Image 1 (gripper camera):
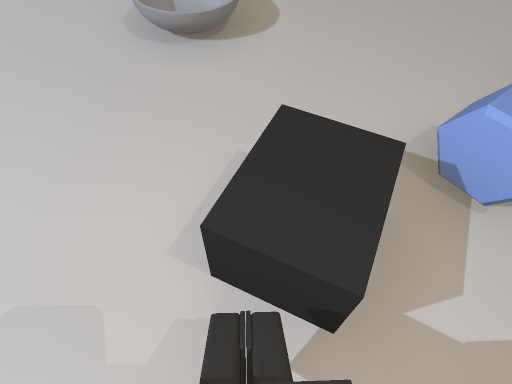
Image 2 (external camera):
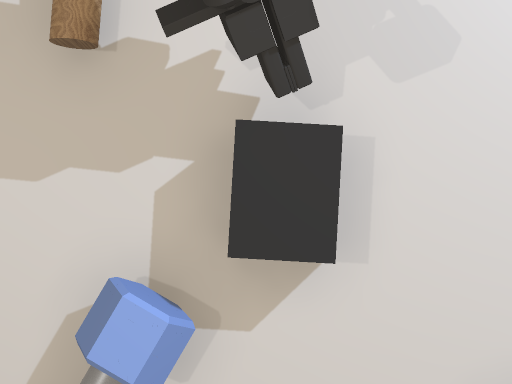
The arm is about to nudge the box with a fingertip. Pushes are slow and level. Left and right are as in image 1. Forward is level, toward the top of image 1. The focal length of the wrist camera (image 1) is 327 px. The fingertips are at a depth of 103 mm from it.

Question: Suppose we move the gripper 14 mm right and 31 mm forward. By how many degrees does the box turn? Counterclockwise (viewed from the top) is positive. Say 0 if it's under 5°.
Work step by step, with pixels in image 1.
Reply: The push goes from [245, 344] to [284, 254].
In image 1, it goes mostly up.
The center of mass is at [305, 211]. Projected to the push's height, it's at [308, 201].
The push's line passes through the center of mass.
Pushing up, through the center of mass, slides it with almost no turn.
Answer: 0
